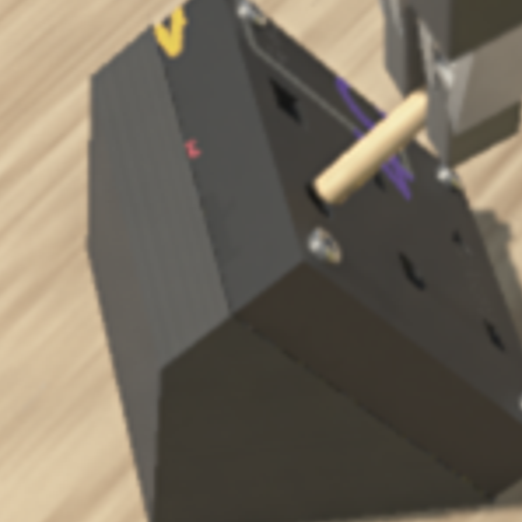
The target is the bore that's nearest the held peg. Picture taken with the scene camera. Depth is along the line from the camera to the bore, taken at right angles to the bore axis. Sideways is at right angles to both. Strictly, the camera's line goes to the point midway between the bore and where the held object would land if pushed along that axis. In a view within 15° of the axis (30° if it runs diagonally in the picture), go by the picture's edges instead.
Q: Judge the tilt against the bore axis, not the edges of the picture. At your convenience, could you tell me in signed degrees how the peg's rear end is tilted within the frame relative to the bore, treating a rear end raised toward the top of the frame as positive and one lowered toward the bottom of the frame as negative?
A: +3.5°
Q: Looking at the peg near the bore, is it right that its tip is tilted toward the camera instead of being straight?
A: No
